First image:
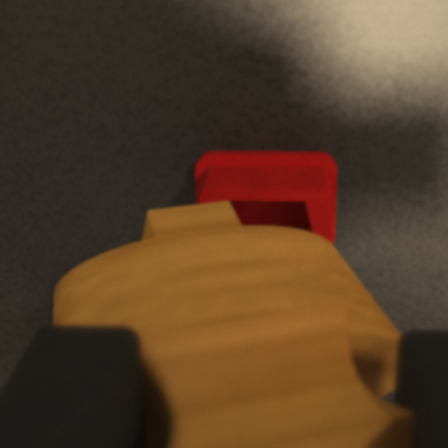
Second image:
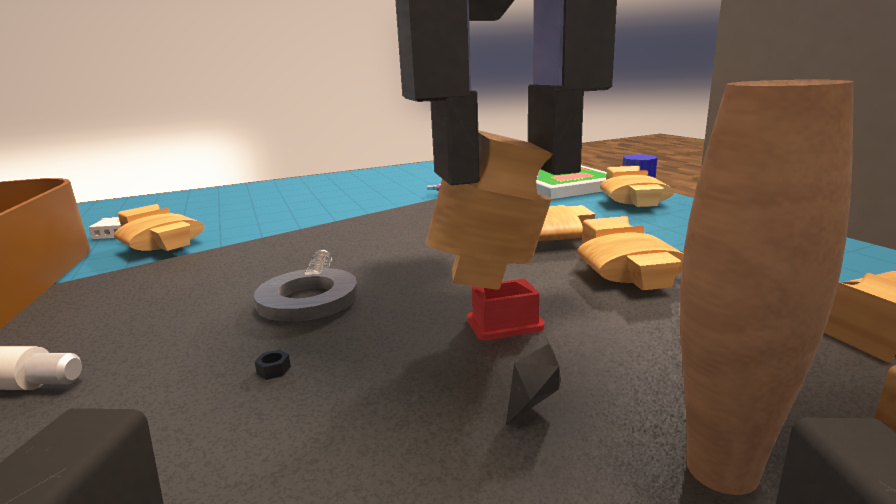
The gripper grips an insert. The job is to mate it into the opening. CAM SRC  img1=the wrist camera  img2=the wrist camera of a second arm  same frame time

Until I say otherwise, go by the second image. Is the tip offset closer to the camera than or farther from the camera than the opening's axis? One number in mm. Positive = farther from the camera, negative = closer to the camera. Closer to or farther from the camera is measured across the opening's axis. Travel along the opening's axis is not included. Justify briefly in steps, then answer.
The second image: tip at (471, 280), opening at (504, 289)
The first image: tip at (189, 236), opening at (265, 233)
Let g be the gap along the axis, d the offset away from the second image's camera, and s the offset to the right in the second image
s ≈ -12.2 mm
In the second image it looks 3.5 mm out along the axis: 0.91 g + 0.41 d + 0.01 s = 3.5
In the first image it looks 0.7 mm out along the axis: 0.44 g - 0.86 d + 0.26 s = 0.7
Solving: g = 4.9 mm, d = -2.0 mm
Answer: -2.0
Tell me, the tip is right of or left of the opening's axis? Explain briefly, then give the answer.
Tip at (471, 280), opening at (504, 289)
Gap along the axis ≈ 4.9 mm
Pushed straight in, it lands at (472, 292)
Its miss has a component of 32.8 px left
Scale that way ≈ 2.69 px/mm
Offset = 32.8 / 2.69 = 12.2 mm
Answer: Left
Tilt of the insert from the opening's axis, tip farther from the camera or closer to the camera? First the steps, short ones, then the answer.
If it were straight, the insert would be seen about 67° from end-on
It's seen about 69° from end-on
Its tail end leans 69 - 67 = 2° farther from the camera, so its tip points closer to the camera
Answer: Closer
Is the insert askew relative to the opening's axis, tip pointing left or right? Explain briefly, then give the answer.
Tip at (471, 280)
50 mm back along its center line: (510, 147)
If it were straight, that would be at (467, 143)
The difference has a component of 43.2 px right
At about 2.97 px/mm, that's 43.2 / 2.97 = 14.5 mm
Its tail end leans asin(14.5 / 50) = 17° that way, so its tip points left
Answer: Left
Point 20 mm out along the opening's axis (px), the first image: (264, 297)
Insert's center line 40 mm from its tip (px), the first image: (255, 422)
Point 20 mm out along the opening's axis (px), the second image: (504, 239)
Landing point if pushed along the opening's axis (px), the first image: (192, 222)
